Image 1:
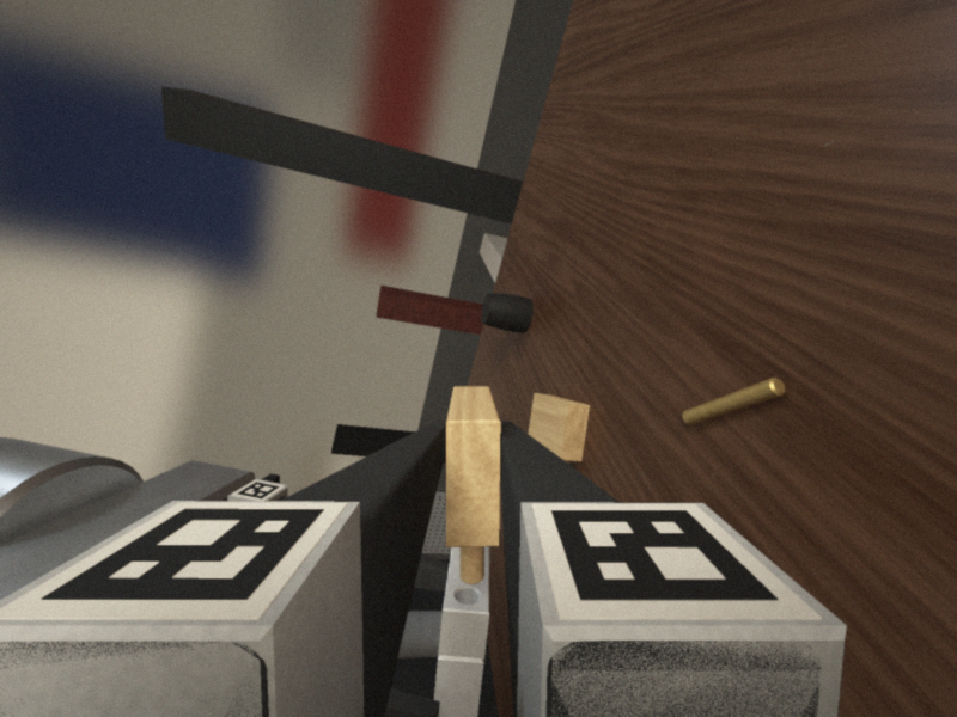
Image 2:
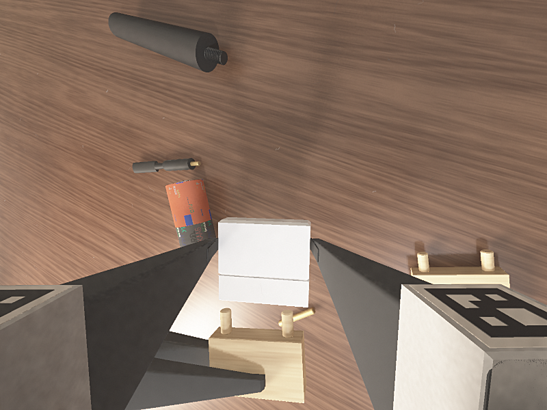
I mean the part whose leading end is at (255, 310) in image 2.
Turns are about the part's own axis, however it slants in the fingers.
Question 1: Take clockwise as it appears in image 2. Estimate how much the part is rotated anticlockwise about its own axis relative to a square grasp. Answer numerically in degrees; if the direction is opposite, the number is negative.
-3

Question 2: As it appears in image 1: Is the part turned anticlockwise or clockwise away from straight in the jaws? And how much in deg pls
anticlockwise, 3°

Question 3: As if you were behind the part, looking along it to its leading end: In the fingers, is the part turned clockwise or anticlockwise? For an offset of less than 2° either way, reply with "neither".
anticlockwise

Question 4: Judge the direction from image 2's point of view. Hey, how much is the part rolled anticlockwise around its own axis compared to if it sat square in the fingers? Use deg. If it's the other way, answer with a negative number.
-3
